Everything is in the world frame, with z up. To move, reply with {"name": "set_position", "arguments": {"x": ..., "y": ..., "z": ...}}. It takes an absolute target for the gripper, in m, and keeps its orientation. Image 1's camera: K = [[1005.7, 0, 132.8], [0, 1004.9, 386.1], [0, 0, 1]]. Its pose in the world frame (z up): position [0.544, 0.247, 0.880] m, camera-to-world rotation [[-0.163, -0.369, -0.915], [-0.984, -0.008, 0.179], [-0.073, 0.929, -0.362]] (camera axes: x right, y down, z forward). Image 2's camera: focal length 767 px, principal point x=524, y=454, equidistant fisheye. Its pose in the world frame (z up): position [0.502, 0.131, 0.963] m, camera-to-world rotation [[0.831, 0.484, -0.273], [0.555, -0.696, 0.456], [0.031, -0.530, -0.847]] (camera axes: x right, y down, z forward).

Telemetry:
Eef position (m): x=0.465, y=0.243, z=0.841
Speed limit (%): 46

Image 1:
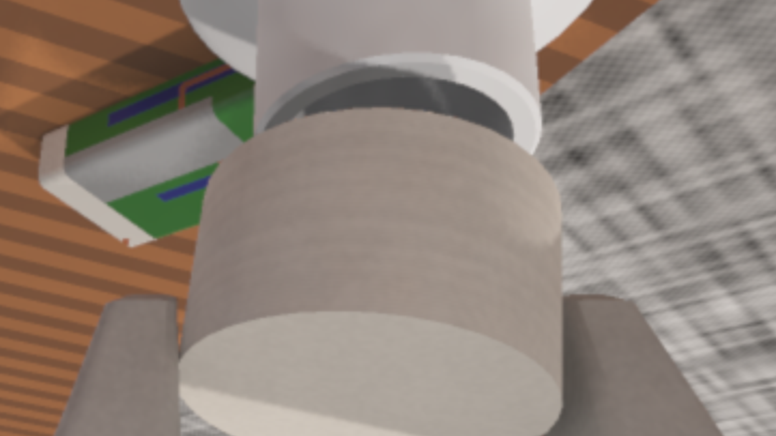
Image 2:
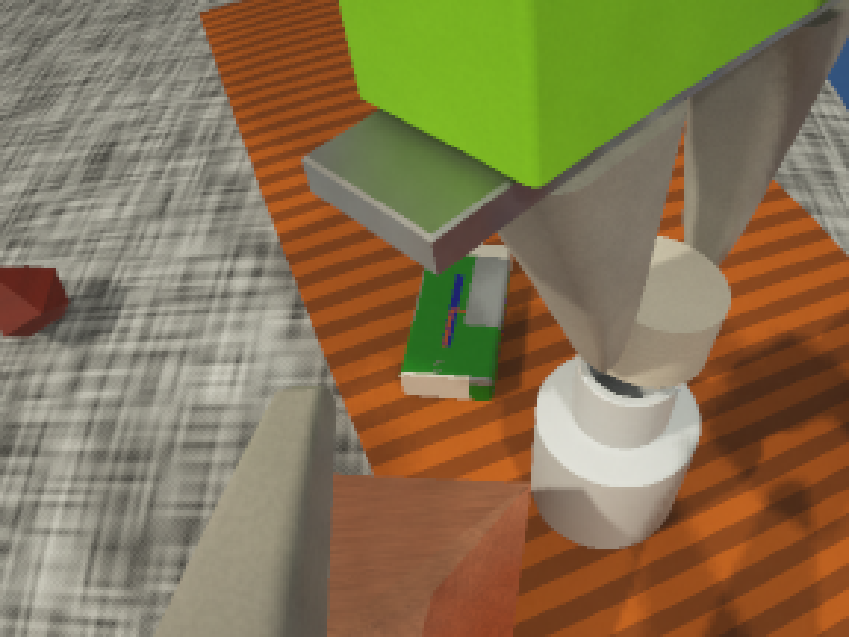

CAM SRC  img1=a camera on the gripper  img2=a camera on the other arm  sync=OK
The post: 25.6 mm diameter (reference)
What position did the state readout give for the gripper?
x=0.465, y=0.243, z=0.841
